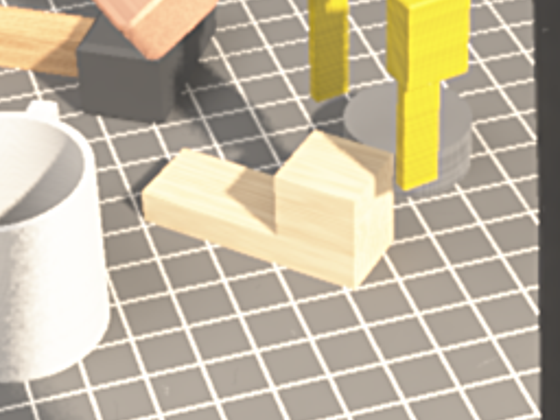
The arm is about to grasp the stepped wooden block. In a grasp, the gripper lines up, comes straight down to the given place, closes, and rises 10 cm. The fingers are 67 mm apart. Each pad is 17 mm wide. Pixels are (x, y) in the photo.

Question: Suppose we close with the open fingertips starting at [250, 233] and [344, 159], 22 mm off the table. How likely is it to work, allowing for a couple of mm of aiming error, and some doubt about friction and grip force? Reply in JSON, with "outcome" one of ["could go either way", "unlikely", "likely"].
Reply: {"outcome": "could go either way"}
